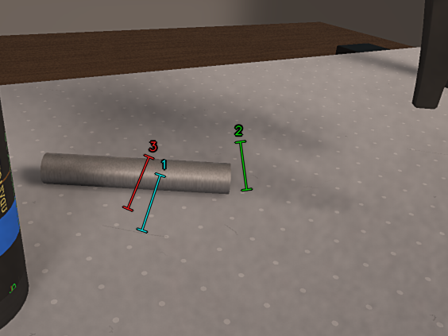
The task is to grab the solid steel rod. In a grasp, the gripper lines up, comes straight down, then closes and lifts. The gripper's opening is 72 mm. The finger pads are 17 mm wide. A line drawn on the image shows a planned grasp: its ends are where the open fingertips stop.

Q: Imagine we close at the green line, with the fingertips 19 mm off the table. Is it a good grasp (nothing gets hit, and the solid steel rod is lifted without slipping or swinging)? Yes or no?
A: No
